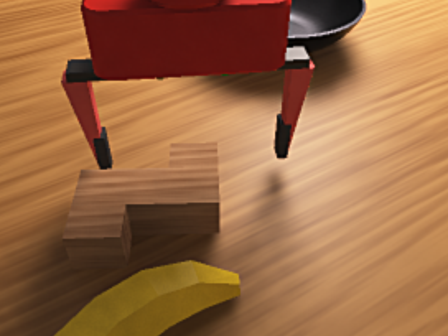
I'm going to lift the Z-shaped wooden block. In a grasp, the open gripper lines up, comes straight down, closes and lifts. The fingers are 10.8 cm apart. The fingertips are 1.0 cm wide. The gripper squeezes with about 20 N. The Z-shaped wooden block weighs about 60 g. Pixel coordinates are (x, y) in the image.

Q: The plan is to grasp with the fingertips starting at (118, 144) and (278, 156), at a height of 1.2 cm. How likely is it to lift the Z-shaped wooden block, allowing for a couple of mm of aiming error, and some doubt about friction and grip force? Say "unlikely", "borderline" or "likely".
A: unlikely
